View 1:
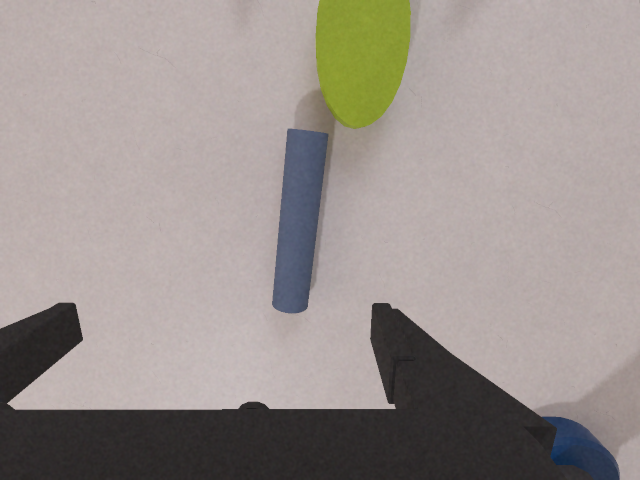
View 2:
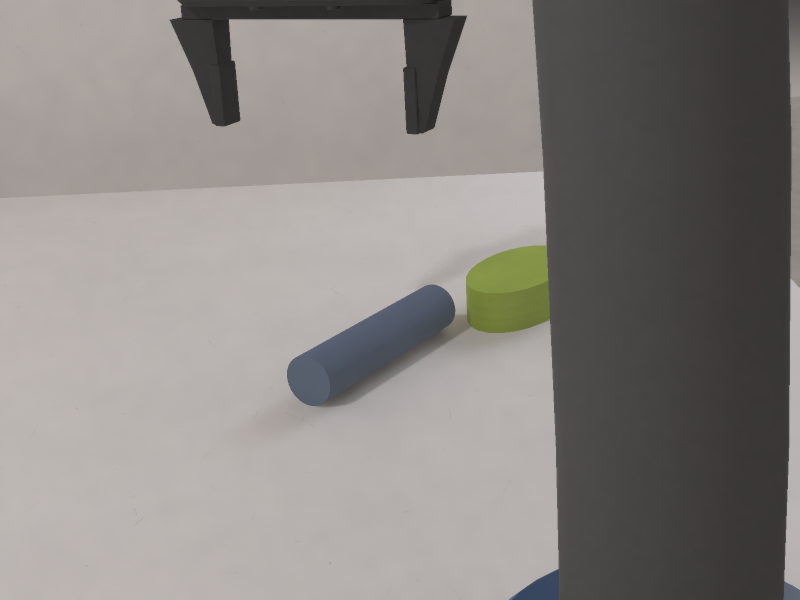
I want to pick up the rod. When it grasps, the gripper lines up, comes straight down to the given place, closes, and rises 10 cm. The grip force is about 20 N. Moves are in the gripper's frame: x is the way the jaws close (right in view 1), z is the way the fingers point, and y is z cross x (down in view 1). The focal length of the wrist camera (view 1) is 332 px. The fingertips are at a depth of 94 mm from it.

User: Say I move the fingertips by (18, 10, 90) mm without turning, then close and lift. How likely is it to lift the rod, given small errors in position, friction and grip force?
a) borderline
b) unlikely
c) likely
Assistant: c
